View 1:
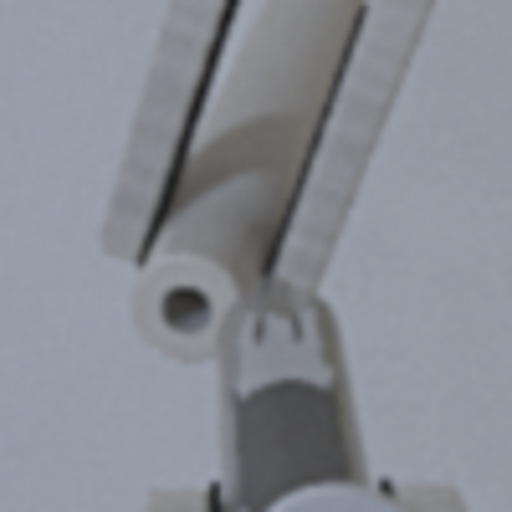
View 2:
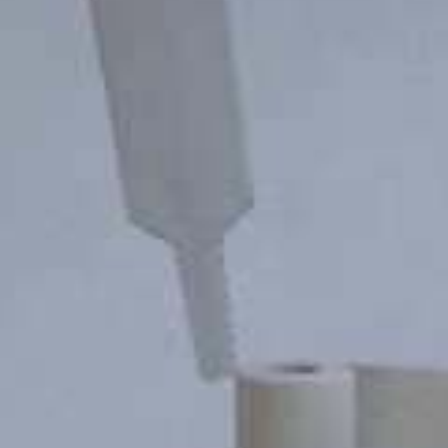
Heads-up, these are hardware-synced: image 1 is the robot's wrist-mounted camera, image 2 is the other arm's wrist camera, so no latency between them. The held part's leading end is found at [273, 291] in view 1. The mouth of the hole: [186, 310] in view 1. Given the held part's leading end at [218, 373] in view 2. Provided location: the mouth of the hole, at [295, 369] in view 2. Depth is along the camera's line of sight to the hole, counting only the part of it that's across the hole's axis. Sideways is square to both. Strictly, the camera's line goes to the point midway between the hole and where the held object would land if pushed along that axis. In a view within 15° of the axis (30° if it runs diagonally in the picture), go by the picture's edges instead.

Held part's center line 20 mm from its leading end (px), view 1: [281, 362]
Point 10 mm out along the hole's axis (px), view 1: [166, 354]
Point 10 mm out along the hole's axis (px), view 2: [295, 261]
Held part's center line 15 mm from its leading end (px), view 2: [192, 211]
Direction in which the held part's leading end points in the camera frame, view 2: [0.14, 0.92, 0.37]
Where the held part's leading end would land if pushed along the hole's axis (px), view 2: [218, 379]
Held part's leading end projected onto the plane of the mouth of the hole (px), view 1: [274, 289]
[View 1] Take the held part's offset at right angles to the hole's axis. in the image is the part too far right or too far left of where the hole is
too far right
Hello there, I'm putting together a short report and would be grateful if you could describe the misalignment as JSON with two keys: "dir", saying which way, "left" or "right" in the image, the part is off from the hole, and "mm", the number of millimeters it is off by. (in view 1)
{"dir": "right", "mm": 6.9}
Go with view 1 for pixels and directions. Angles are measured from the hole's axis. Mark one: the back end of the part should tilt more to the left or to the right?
left
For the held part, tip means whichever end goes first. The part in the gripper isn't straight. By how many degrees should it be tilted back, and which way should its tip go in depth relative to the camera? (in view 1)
9°, tip toward the camera
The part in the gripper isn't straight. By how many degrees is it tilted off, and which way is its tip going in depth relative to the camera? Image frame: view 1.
9°, tip away from the camera
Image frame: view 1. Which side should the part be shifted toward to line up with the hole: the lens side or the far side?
the far side
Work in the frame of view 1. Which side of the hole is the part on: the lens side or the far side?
the lens side
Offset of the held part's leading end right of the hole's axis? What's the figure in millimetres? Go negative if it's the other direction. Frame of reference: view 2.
-7.1
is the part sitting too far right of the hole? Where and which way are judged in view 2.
no
